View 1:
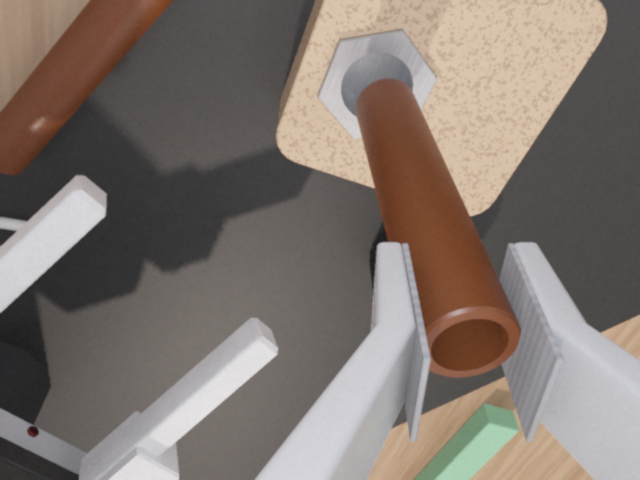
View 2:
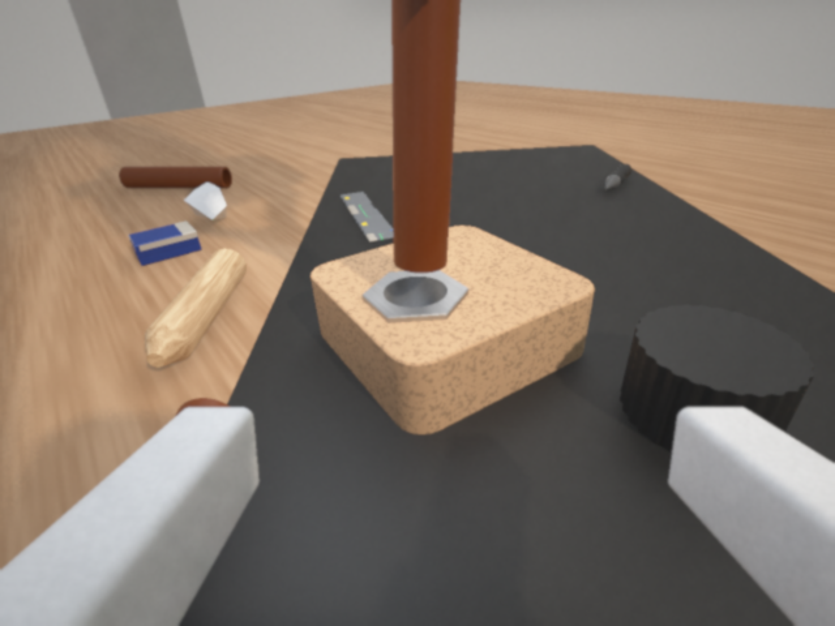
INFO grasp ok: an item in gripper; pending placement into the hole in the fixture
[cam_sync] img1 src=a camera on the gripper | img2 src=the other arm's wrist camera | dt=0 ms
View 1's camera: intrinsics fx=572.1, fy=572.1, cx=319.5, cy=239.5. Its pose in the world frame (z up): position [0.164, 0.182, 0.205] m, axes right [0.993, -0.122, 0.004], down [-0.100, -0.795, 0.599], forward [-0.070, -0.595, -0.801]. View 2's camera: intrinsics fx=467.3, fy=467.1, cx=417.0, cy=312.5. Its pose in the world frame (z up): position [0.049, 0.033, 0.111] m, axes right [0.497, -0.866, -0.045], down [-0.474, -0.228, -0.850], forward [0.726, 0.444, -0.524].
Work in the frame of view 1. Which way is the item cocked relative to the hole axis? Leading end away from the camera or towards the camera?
towards
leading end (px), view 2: (420, 262)
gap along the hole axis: 11.1 mm
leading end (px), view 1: (385, 107)
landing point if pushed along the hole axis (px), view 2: (421, 289)
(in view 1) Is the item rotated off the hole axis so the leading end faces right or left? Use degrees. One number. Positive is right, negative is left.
-3
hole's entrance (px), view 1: (377, 88)
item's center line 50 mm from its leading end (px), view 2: (423, 104)
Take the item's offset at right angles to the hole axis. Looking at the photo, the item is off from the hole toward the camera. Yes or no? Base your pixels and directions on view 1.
No
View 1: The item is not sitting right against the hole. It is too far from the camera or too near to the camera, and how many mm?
Too far from the camera, by 1.9 mm.
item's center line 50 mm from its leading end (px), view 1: (418, 201)
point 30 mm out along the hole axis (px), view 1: (386, 130)
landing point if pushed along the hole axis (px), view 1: (382, 93)
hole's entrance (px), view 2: (415, 290)
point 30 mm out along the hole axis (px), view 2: (410, 209)
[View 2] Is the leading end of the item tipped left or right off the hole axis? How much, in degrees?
left, 4 degrees
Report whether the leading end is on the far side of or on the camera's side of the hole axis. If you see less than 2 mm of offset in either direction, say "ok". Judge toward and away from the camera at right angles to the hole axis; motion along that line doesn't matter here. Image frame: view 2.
ok
